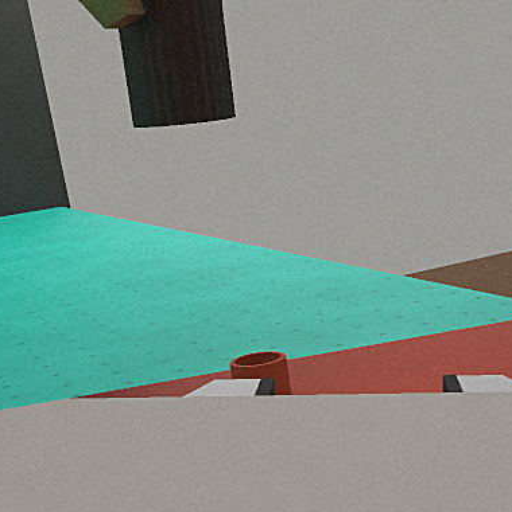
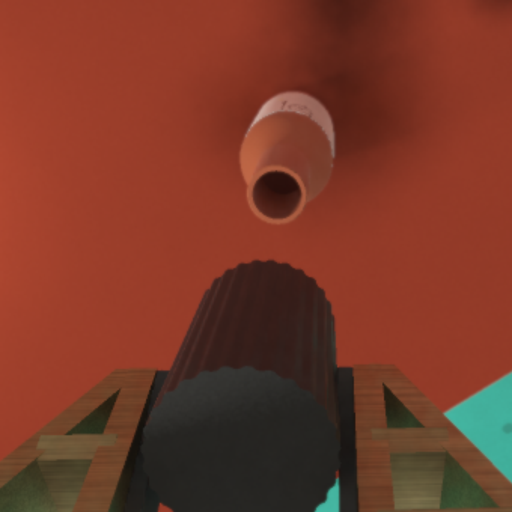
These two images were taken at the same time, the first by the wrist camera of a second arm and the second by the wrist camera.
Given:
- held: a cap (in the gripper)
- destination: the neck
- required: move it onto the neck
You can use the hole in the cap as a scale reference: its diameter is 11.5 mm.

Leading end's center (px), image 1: x=184, y=121
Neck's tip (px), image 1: x=257, y=358
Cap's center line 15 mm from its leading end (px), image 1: x=171, y=25
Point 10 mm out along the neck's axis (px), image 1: x=249, y=304
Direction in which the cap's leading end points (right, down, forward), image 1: [0.09, 0.93, 0.34]
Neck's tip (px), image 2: x=277, y=195
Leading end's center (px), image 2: x=266, y=325
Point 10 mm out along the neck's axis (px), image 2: x=272, y=210
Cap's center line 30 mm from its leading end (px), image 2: x=243, y=446
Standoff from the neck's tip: 41.7 mm
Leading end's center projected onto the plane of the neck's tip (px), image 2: x=285, y=229
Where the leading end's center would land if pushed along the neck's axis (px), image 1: x=225, y=361
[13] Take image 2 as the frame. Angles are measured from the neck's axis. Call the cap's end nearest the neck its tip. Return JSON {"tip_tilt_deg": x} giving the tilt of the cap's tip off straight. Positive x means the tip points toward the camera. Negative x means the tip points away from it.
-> {"tip_tilt_deg": -3}
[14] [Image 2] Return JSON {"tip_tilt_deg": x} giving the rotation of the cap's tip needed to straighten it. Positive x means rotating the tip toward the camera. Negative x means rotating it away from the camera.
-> {"tip_tilt_deg": 3}
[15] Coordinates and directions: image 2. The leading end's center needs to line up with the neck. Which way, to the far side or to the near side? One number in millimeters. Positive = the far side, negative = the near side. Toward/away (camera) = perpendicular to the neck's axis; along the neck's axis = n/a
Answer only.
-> -5.5
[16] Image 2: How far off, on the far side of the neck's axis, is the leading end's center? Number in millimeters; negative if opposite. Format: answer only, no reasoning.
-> 5.5
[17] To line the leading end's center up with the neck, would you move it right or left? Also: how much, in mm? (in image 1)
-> Right, 5.8 mm
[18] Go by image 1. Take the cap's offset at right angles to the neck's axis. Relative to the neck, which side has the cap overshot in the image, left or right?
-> Left
